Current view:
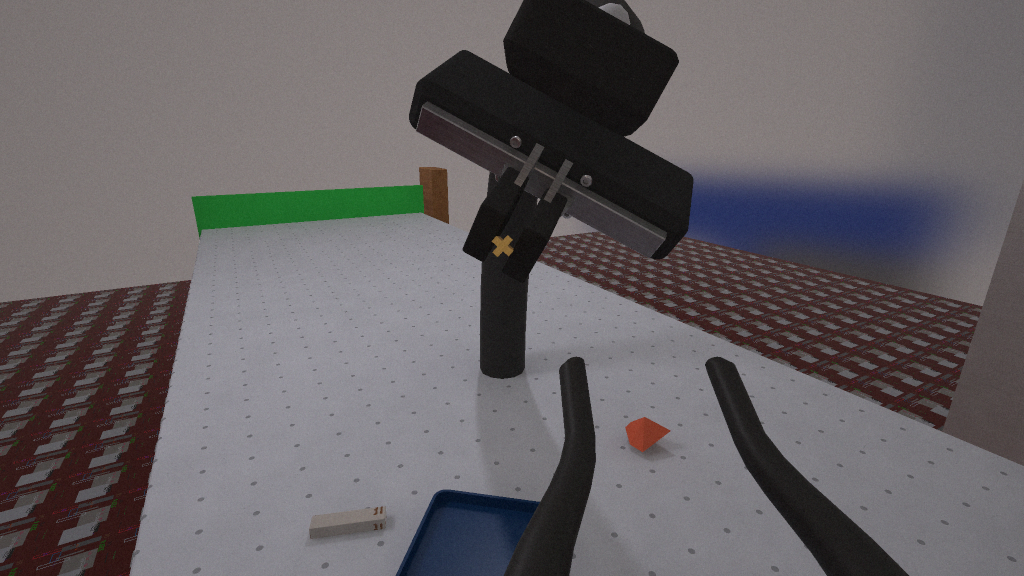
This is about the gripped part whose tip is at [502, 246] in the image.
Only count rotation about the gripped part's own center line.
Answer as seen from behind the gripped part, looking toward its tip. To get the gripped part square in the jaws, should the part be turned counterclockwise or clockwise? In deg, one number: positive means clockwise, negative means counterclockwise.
13.0
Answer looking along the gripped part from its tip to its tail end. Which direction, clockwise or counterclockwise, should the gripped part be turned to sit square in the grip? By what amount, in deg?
Counterclockwise, 13.0 degrees
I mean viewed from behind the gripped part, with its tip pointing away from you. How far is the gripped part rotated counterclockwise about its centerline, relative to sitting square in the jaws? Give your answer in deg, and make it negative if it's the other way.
13.0
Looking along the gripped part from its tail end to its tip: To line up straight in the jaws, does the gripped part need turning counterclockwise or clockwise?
Clockwise
